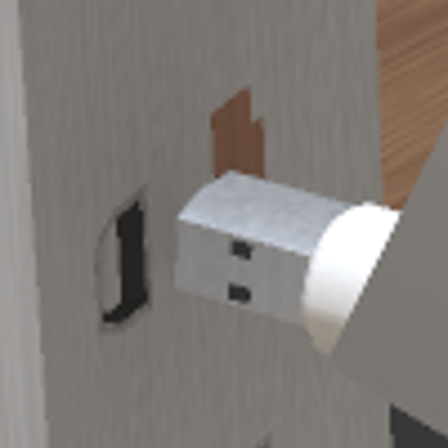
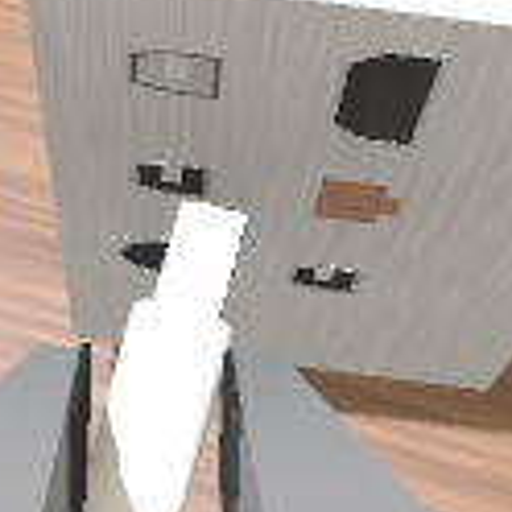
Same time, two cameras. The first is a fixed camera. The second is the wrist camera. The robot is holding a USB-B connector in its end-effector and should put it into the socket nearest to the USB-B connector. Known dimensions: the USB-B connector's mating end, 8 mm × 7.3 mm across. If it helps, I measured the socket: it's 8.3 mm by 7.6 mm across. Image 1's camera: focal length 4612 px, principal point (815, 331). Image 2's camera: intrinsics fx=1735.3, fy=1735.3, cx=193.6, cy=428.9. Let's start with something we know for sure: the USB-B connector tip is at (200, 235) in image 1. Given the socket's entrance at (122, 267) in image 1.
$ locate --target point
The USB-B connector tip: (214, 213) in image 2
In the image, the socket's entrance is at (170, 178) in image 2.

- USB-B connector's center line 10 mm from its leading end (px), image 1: (317, 269)
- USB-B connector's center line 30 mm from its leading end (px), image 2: (140, 472)
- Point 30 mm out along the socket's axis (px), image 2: (135, 437)
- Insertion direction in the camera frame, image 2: [0.13, -0.97, 0.22]
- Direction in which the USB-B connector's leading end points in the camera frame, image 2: [0.27, -0.96, 0.12]
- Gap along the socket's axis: 4 mm
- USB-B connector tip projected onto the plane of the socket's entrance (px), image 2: (218, 181)
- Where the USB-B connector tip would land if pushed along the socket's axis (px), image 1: (152, 230)
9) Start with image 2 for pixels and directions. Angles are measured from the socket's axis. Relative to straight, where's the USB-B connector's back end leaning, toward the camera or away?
It's leaning away from the camera.
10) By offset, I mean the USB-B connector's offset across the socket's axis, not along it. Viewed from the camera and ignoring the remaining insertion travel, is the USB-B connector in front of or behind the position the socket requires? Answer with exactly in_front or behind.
in_front
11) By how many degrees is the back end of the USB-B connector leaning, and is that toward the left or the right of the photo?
8°, toward the left.
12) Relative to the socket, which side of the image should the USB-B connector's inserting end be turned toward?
Left
